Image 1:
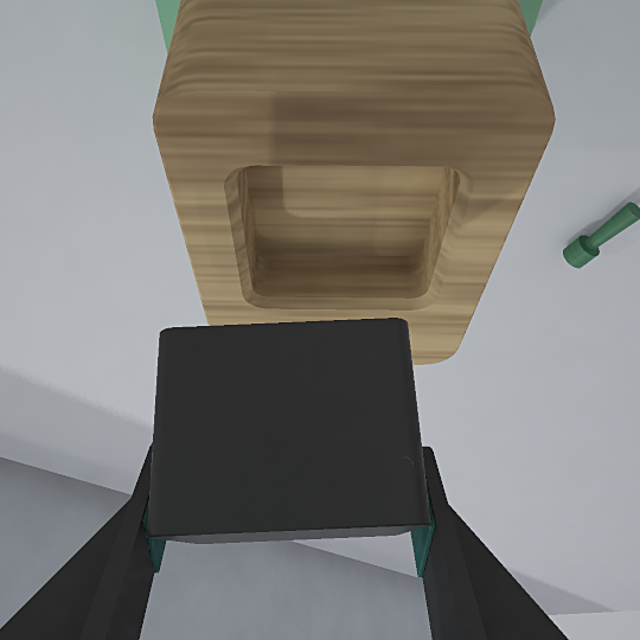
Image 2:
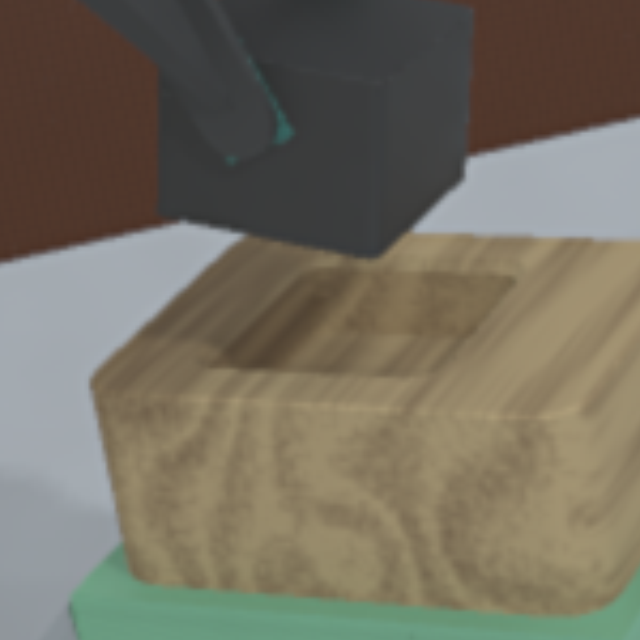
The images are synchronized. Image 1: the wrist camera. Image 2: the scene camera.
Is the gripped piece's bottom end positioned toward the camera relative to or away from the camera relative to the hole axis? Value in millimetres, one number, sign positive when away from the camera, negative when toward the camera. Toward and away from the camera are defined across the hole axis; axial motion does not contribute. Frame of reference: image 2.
-9.1

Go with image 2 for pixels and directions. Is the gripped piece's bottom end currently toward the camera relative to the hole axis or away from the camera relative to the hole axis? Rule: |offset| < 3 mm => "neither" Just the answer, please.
Toward

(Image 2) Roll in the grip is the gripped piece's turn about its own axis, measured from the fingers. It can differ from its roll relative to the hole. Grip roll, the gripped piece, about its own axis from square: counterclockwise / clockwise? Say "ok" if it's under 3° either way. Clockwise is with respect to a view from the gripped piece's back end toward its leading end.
ok

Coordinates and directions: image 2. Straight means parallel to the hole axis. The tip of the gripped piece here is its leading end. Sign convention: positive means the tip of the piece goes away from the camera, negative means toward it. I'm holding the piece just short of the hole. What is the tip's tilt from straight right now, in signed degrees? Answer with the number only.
2.1

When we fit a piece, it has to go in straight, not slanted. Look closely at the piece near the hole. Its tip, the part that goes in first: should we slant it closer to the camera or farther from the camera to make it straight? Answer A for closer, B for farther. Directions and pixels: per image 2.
A

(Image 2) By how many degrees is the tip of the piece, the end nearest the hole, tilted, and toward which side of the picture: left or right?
10.3° to the left

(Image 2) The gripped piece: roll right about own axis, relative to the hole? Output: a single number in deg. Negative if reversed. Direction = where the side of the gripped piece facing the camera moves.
0.9

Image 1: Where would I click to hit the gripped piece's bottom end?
[288, 361]

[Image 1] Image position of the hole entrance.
[343, 249]

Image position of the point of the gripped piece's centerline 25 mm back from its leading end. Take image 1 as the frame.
[293, 509]

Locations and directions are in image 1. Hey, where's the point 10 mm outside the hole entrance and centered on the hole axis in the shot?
[344, 289]

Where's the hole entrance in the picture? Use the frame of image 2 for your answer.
[363, 311]

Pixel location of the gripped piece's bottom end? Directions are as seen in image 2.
[314, 195]

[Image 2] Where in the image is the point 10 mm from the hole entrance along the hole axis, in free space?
[354, 256]

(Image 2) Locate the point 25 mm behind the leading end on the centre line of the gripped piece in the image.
[319, 47]

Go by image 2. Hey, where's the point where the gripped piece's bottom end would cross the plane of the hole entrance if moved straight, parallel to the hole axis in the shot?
[339, 339]

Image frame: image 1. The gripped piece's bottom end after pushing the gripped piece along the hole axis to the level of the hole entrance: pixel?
[292, 249]

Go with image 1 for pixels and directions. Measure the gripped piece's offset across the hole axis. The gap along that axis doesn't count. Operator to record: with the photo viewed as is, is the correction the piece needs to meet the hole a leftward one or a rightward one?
Rightward

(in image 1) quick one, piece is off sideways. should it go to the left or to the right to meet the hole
to the right
